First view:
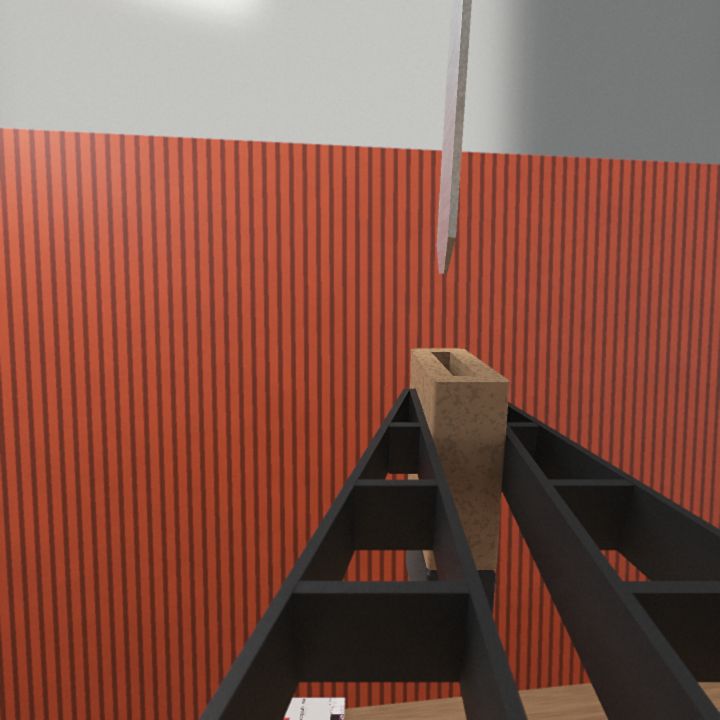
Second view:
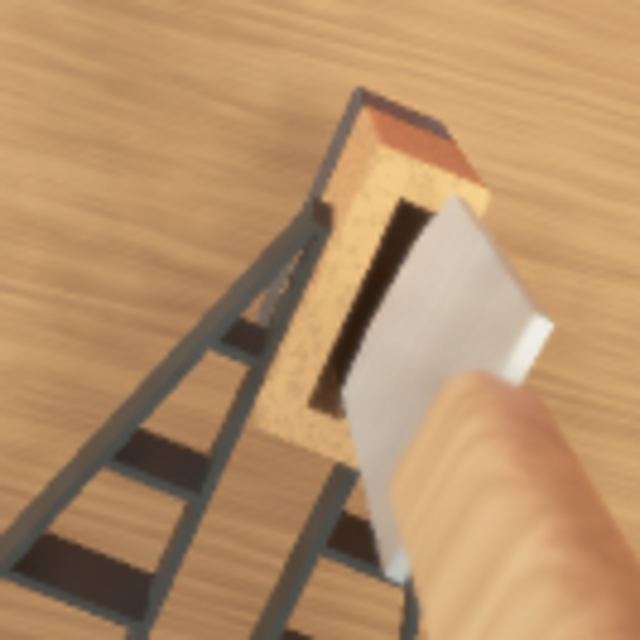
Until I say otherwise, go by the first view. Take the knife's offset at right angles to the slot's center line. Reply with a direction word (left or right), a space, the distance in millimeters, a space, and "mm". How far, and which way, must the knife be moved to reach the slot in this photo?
right 3.0 mm
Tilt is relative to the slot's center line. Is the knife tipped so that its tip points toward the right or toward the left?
Its tip points toward the left.
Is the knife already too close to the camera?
No
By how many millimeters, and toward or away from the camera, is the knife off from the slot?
7.8 mm away from the camera.
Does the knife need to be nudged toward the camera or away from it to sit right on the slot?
Toward it
